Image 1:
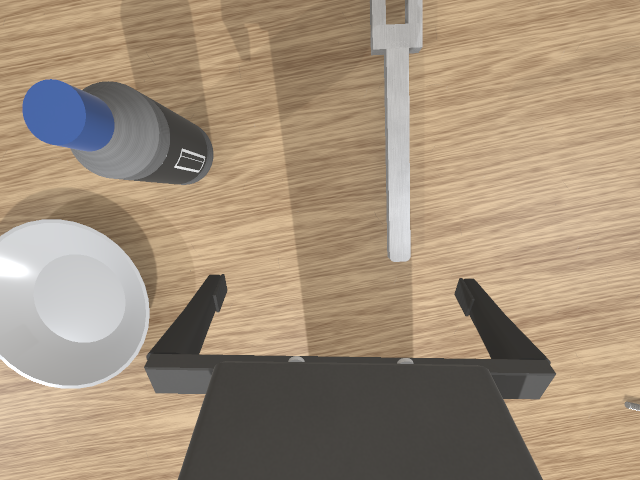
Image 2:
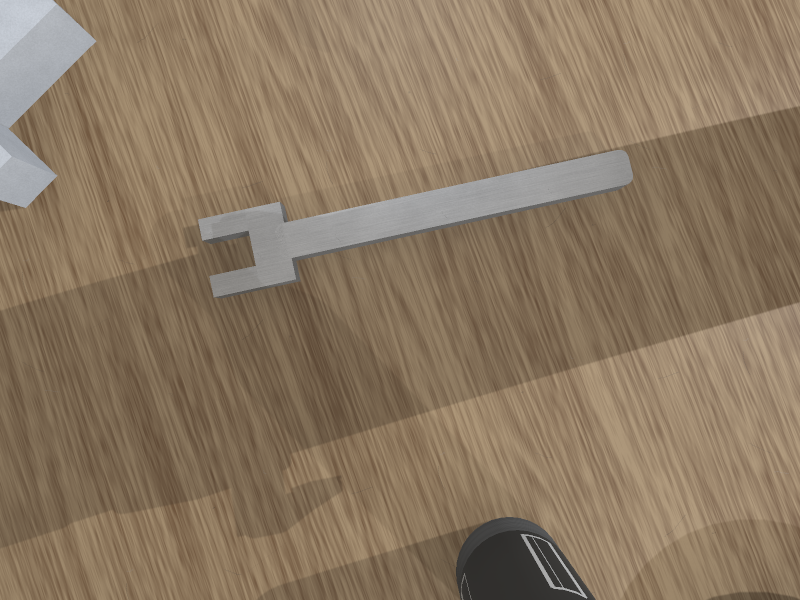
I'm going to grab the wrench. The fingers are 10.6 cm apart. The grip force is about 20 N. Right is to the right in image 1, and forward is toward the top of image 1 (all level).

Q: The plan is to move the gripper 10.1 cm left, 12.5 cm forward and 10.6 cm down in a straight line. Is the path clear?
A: No
